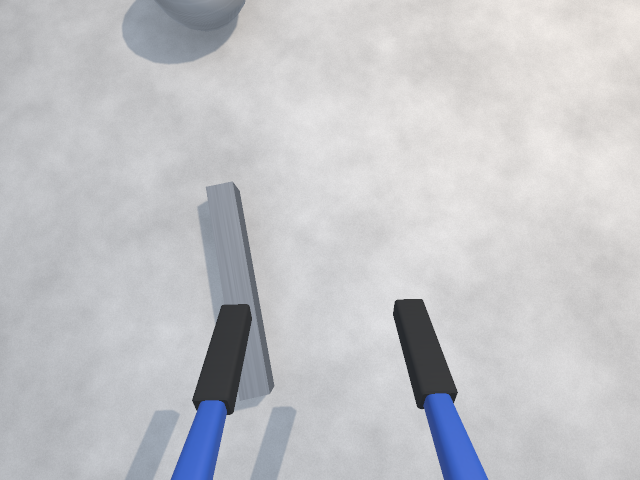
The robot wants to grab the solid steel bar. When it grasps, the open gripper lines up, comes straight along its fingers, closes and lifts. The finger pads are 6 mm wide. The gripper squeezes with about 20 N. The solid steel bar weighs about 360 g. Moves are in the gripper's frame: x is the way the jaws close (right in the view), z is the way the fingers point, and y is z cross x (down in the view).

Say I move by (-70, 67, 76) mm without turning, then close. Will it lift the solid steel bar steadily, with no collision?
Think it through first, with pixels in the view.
Open fingertips: (178, 299) and (256, 297)
Their height above the table: 2 mm
Way in: a finger hits the solid steel bar at (253, 333).
Answer: No
